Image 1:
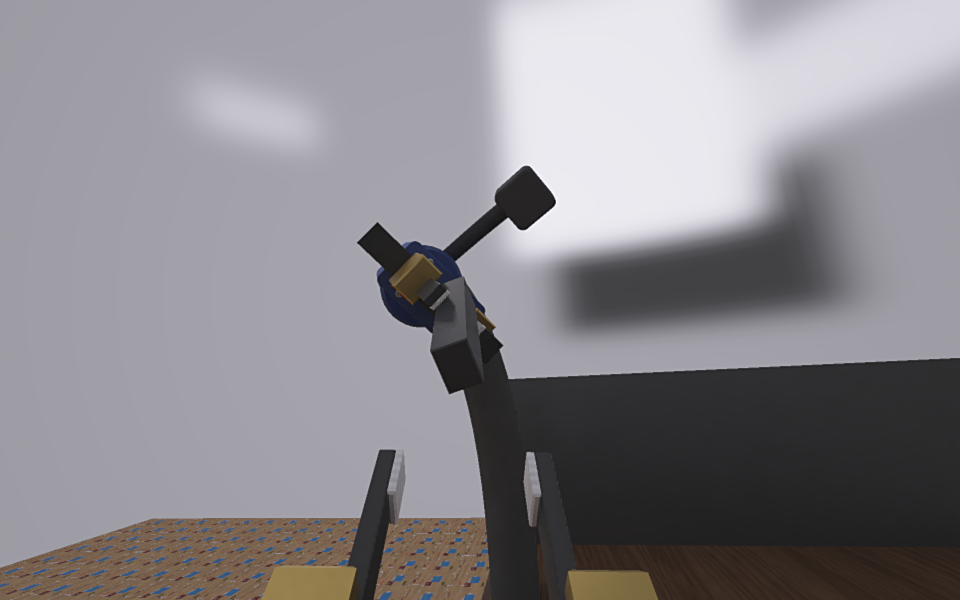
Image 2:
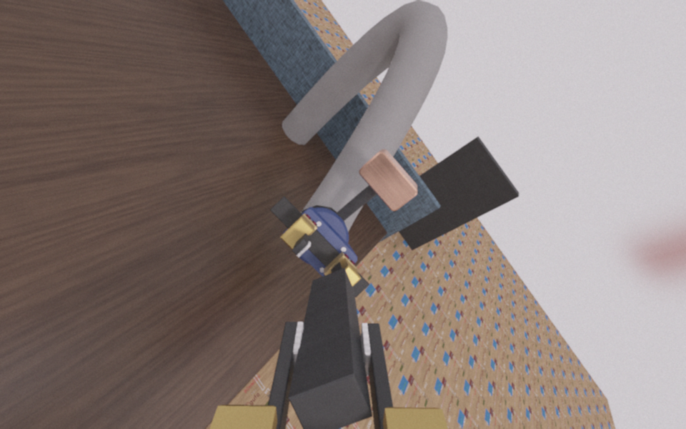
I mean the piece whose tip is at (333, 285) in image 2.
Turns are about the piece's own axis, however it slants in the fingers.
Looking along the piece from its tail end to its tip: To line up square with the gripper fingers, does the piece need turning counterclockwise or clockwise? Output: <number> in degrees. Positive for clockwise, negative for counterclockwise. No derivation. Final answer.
+23

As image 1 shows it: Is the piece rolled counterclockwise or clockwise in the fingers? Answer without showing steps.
clockwise
